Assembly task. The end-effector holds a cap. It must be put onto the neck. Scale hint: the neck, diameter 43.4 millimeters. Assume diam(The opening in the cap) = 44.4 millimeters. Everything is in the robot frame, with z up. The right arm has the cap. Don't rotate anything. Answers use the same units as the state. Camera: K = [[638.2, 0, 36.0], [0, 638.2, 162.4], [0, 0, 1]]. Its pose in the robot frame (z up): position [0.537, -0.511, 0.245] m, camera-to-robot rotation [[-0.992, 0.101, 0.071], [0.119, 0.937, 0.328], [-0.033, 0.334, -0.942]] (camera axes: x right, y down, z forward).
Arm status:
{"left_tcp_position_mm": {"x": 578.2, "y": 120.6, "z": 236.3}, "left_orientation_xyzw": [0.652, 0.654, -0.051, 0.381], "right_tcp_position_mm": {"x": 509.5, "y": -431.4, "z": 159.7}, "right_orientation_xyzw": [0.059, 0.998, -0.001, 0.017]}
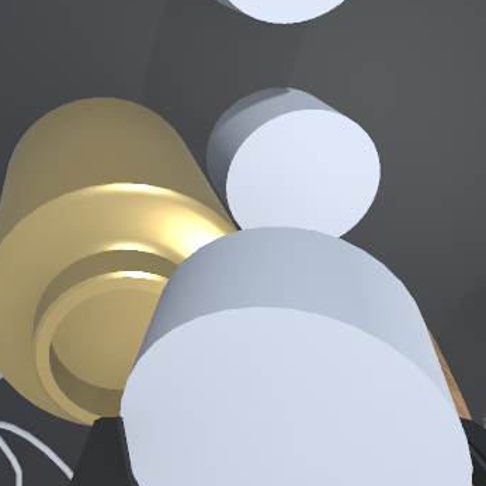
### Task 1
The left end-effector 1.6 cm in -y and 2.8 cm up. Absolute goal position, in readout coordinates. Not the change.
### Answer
{"x": 578.2, "y": 104.6, "z": 264.3}
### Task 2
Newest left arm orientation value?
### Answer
[0.652, 0.654, -0.051, 0.381]
